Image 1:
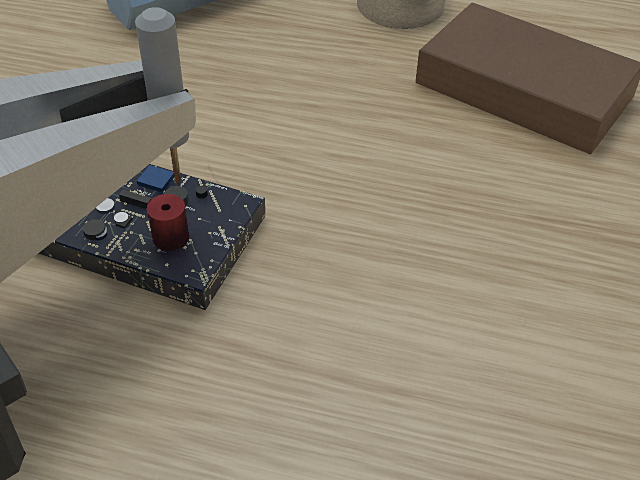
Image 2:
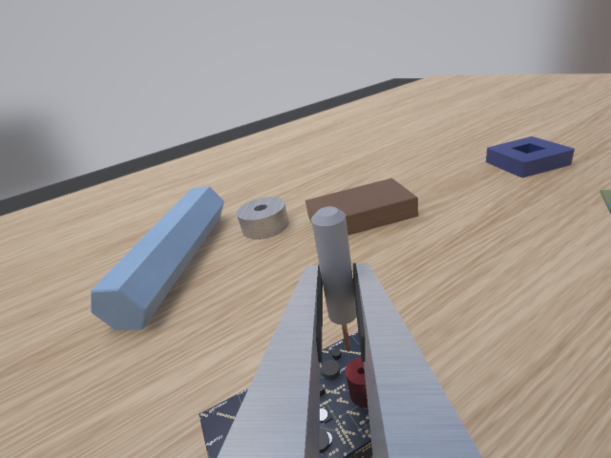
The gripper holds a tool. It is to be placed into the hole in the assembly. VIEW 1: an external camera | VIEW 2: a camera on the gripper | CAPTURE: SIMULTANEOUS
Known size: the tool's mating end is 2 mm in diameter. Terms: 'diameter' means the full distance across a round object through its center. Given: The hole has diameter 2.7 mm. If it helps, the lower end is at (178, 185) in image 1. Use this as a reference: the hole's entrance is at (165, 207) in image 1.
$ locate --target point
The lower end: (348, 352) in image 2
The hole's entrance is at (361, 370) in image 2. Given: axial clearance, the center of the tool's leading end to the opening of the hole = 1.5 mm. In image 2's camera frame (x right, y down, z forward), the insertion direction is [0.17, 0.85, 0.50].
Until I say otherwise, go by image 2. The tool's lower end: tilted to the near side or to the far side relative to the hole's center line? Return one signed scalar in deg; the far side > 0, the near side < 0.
0
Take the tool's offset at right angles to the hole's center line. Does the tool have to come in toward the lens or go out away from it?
in
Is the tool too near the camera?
No
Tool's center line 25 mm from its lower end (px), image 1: (169, 122)
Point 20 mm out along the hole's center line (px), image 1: (157, 156)
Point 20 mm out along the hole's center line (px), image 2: (355, 331)
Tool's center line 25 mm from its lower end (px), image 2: (340, 302)
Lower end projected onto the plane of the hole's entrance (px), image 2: (348, 354)
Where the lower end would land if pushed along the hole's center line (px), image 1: (179, 189)
